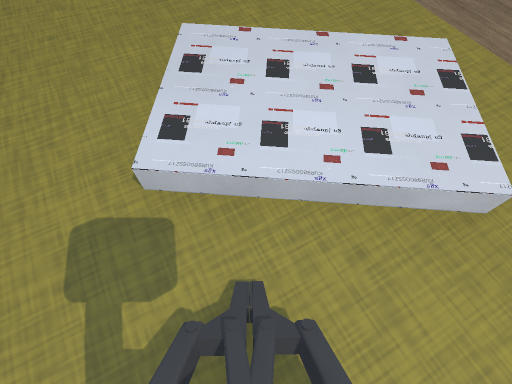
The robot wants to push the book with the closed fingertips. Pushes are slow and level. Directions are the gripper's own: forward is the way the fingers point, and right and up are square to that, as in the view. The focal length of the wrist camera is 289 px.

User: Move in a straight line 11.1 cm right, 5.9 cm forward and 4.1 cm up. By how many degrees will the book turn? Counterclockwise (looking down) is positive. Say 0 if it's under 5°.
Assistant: 16
